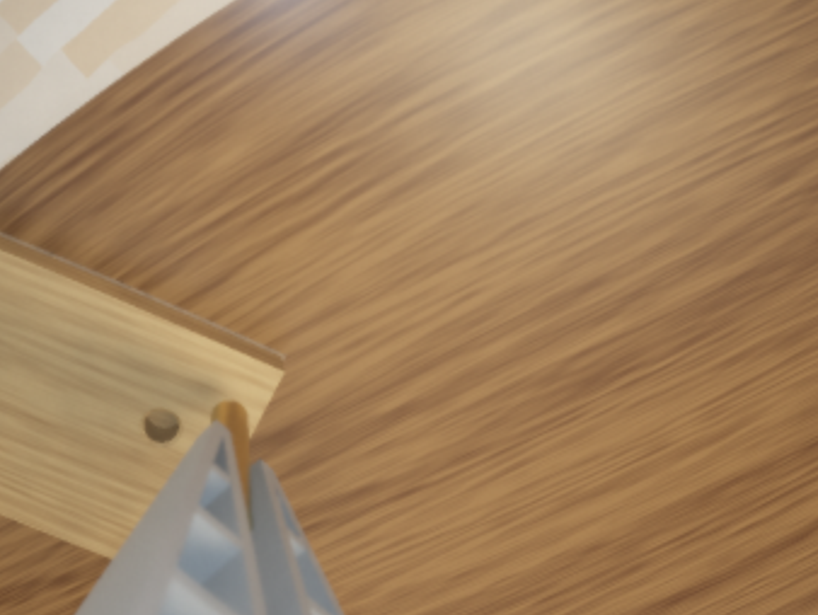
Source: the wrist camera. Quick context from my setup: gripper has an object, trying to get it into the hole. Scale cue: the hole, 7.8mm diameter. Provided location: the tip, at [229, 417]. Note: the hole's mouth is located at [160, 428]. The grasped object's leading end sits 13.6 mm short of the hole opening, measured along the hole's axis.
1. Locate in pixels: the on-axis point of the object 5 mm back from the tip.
[229, 427]
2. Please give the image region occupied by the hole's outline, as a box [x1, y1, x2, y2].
[143, 412, 178, 444]
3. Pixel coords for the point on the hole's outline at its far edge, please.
[159, 444]
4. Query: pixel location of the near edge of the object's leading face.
[231, 400]
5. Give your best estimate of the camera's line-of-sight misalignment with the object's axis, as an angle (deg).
23
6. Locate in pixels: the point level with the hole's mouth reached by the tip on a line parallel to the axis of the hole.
[229, 392]
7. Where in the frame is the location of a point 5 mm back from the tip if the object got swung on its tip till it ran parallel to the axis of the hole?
[229, 427]
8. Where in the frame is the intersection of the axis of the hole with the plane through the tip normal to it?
[155, 455]
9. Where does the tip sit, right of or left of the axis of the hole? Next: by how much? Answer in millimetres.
14.0 mm right
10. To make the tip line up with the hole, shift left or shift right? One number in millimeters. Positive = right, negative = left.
-14.0
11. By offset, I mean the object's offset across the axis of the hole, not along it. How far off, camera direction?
10.2 mm too close to the camera.
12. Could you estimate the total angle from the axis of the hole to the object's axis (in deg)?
0
